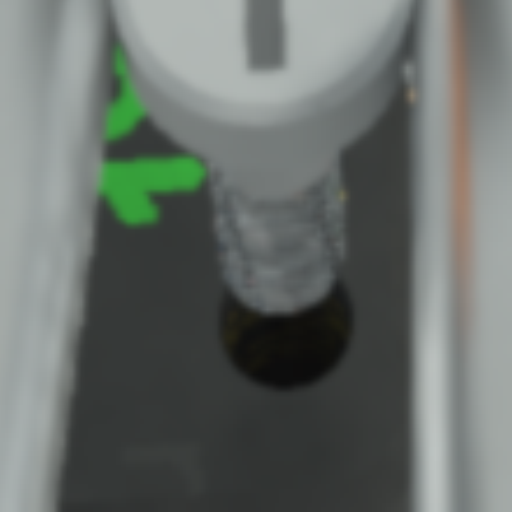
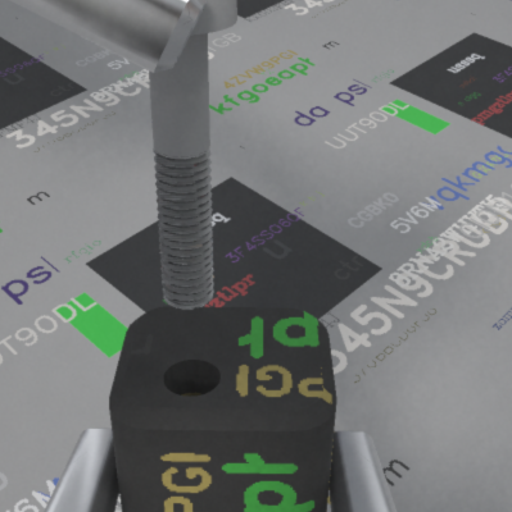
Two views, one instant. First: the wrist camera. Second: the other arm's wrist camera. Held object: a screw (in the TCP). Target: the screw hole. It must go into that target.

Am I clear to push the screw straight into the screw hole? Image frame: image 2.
Yes. It's lined up and straight, so push it straight in.
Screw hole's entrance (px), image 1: [286, 319]
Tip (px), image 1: [281, 253]
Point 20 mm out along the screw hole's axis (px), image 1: [278, 205]
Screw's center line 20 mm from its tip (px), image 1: [272, 120]
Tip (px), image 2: [188, 295]
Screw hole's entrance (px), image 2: [192, 377]
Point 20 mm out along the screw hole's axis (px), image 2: [186, 237]
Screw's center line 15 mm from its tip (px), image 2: [183, 178]
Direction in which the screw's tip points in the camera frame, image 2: [-0.02, 0.85, 0.53]
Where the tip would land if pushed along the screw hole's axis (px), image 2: [192, 377]
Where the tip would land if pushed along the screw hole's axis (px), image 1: [286, 319]
